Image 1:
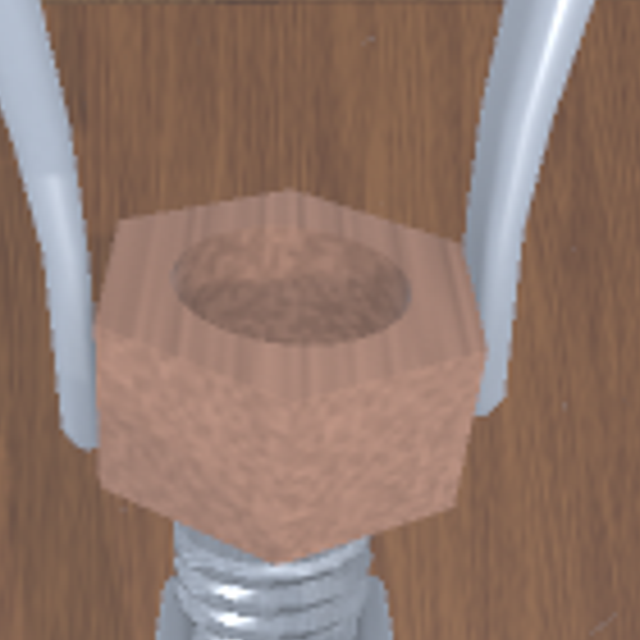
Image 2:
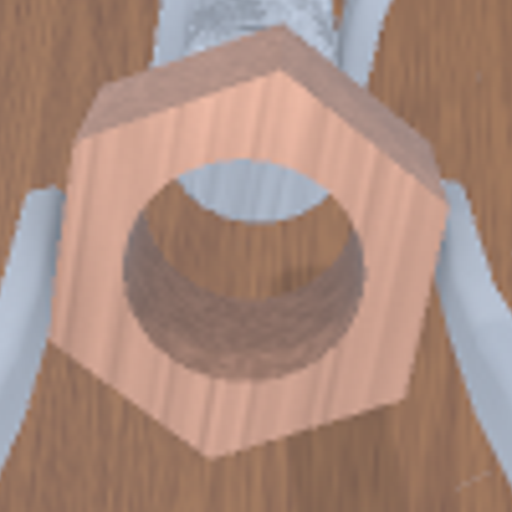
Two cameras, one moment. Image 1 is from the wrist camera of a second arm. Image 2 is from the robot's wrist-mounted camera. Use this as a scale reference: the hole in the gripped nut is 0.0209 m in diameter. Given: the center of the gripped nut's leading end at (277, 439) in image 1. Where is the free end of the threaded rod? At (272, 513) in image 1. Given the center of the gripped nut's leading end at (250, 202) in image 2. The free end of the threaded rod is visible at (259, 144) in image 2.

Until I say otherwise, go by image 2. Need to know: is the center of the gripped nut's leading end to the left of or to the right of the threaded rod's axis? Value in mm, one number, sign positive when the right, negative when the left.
-1
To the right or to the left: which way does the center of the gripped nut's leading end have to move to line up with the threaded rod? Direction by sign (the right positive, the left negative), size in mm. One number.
1
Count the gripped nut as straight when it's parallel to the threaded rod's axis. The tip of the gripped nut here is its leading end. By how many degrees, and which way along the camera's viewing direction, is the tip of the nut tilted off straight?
9° away from the camera
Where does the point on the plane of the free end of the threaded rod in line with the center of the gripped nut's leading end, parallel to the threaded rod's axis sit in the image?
(249, 170)
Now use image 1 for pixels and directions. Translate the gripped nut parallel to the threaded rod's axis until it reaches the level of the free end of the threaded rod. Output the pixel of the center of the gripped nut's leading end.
(277, 497)
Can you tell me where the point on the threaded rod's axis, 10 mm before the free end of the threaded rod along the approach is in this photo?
(272, 421)
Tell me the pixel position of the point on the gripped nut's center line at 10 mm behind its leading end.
(285, 350)
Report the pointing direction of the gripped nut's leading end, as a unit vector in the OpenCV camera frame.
[-0.07, 0.75, 0.66]
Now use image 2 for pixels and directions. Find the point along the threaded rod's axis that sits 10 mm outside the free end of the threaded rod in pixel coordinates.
(262, 193)
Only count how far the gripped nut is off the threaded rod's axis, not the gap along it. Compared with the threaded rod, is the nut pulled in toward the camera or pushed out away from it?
Pushed out
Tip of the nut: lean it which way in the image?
Left
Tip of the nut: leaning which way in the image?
Right
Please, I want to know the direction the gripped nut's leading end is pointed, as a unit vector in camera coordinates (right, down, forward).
[0.03, -0.29, 0.96]
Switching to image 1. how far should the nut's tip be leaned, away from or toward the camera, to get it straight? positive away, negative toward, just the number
-8°
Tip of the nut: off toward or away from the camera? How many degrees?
Away, 8°
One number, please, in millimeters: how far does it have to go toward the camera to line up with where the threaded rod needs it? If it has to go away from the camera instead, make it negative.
+3 mm
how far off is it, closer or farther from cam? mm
farther, 3 mm
